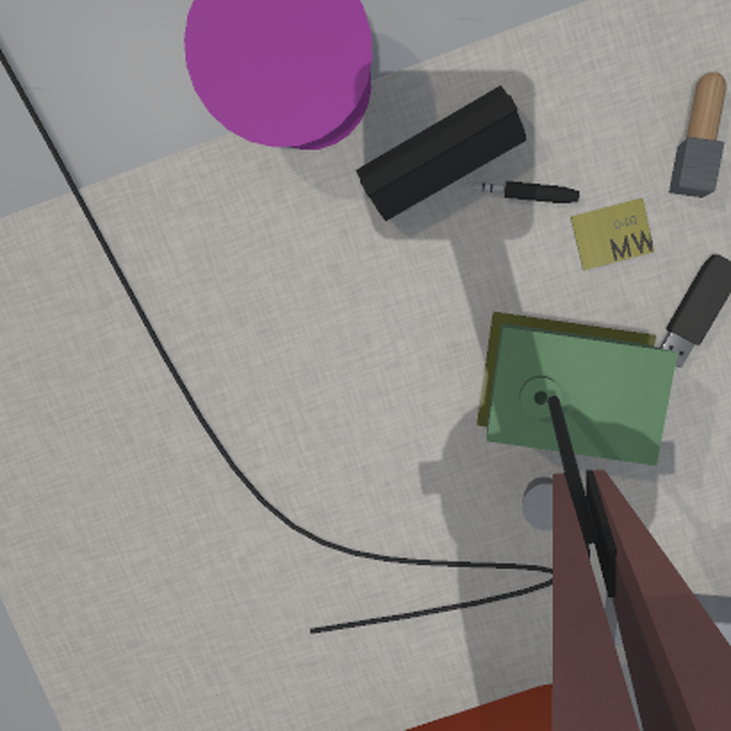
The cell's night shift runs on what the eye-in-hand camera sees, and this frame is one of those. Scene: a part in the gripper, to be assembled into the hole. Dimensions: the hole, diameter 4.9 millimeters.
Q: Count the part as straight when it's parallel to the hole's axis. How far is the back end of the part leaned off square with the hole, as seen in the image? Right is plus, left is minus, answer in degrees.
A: 2°
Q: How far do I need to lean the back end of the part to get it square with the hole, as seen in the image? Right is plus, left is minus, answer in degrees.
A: -2°
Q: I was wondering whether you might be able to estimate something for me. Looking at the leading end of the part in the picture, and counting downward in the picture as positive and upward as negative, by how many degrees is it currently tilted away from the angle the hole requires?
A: -20°
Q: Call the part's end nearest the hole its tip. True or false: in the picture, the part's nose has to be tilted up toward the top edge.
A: False
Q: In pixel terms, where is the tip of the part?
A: [553, 401]
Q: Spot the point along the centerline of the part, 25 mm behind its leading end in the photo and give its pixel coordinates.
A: [563, 440]
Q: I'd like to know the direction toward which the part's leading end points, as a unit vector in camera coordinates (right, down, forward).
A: [-0.02, -0.47, 0.88]
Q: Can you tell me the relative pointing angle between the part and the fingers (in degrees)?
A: 0°
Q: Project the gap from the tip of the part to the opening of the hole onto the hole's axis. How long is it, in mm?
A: Can't tell exactly when looking along the axis: probably 0 to 21 mm. A look from the side would settle it.
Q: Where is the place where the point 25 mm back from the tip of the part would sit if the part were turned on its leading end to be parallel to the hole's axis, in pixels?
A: [561, 413]
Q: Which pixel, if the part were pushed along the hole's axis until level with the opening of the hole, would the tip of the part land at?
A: [551, 397]
